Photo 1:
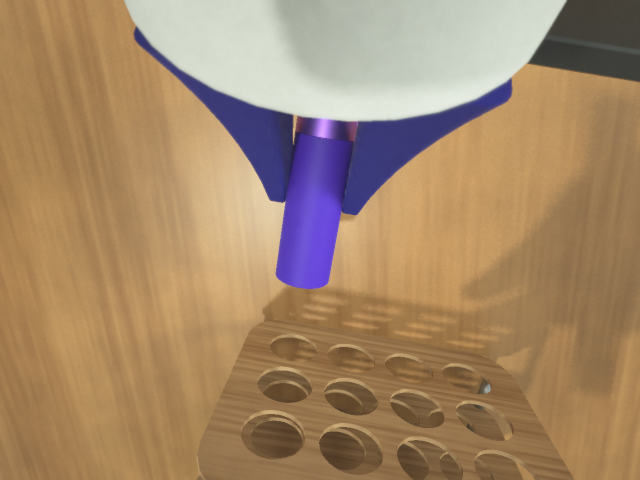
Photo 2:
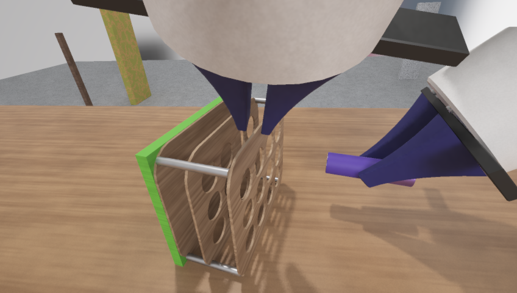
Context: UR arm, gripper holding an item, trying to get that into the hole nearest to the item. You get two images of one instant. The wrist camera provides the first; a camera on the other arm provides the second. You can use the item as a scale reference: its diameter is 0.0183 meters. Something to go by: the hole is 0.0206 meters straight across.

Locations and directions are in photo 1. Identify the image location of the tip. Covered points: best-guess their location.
[302, 277]

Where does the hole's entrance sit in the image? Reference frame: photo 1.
[285, 383]

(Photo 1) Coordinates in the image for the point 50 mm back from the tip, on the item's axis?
[326, 127]

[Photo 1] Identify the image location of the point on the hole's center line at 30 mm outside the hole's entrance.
[296, 312]

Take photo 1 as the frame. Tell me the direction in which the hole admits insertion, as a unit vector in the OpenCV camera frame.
[-0.16, 0.94, 0.31]

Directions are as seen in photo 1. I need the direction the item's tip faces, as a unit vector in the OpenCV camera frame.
[-0.16, 0.94, 0.31]

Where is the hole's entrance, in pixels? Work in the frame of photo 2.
[277, 155]

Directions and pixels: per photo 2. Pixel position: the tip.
[326, 162]

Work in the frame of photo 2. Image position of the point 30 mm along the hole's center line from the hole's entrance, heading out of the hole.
[310, 160]

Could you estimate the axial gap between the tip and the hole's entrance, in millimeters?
43.4 mm

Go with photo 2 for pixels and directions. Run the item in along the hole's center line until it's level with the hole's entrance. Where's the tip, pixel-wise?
[277, 155]

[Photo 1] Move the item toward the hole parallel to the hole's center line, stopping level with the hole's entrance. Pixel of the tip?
[285, 383]

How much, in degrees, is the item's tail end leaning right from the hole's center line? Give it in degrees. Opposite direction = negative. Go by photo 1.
0
